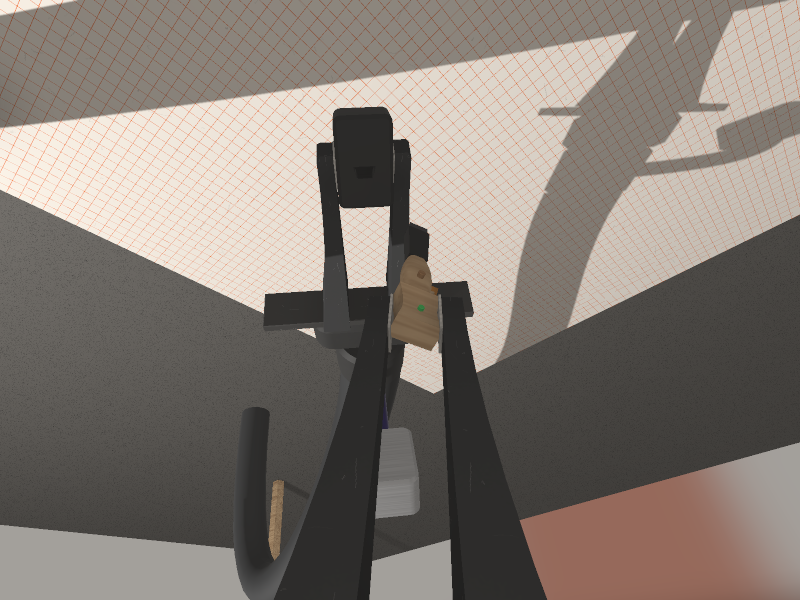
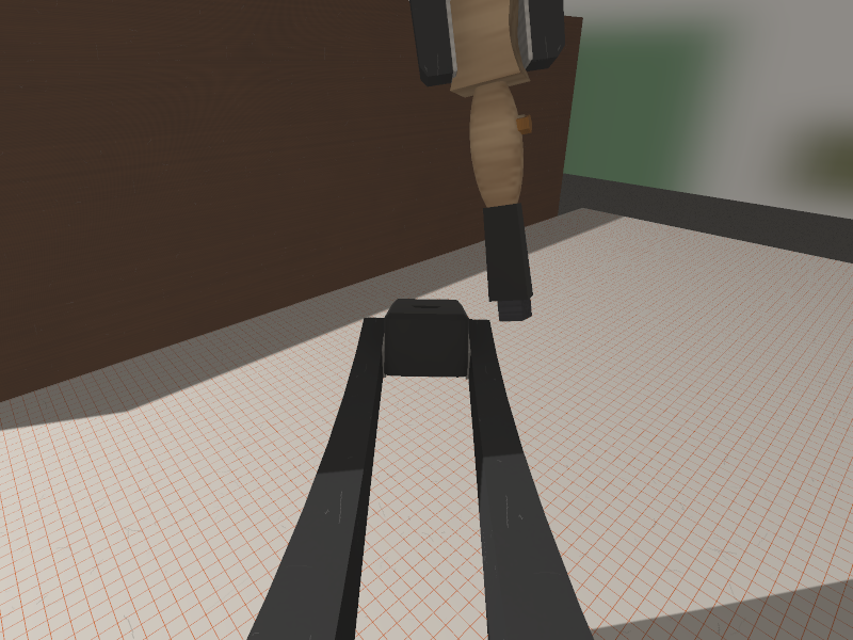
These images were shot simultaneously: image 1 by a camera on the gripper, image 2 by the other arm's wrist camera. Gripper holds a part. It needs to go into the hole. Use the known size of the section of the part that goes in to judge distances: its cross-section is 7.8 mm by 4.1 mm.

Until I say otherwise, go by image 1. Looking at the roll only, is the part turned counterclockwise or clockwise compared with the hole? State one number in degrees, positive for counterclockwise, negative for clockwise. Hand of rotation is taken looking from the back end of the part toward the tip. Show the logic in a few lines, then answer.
Across its tip, its midline runs from [408, 225] to [425, 232]
Matched to the hole, that would run from [407, 229] to [426, 229]
So it's rolled about 24° clockwise
=> -24

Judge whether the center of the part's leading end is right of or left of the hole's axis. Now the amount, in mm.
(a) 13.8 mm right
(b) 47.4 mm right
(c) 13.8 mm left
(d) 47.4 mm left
a

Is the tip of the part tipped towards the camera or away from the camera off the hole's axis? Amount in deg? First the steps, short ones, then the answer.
If it were straight, the part would be seen about 25° from end-on
It's seen about 27° from end-on
Its back end leans 27 - 25 = 2° away from the camera, so its tip points towards the camera
=> towards, 2 deg

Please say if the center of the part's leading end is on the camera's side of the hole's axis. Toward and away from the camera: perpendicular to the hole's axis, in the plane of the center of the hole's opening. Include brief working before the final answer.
Image 1: tip at [416, 229], hole at [364, 172]
Image 2: tip at [513, 319], hole at [426, 306]
Let g be the gap along the axis, d the offset away from image 1's camera, and s the offset to the right in image 1
s ≈ 13.8 mm
In image 1 it looks 24.9 mm out along the axis: 0.29 g + 0.95 d - 0.13 s = 24.9
In image 2 it looks -2.5 mm out along the axis: 0.99 g - 0.13 d + 0.03 s = -2.5
Solving: g = 0.7 mm, d = 27.9 mm
=> no

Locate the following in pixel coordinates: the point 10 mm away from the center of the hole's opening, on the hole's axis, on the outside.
[366, 180]

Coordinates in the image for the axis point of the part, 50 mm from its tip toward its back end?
[415, 300]

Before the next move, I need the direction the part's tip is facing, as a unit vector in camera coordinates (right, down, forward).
[0.05, -0.58, 0.81]

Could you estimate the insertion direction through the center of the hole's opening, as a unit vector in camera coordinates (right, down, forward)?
[-0.09, -0.53, 0.84]

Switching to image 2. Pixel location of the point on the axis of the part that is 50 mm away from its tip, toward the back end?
[490, 85]

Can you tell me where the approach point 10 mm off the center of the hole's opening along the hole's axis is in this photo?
[426, 270]

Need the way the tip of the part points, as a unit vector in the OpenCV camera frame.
[0.14, 0.97, 0.21]

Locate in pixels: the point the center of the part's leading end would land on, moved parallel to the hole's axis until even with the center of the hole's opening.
[513, 322]

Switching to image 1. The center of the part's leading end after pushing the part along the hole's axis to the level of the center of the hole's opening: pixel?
[416, 228]
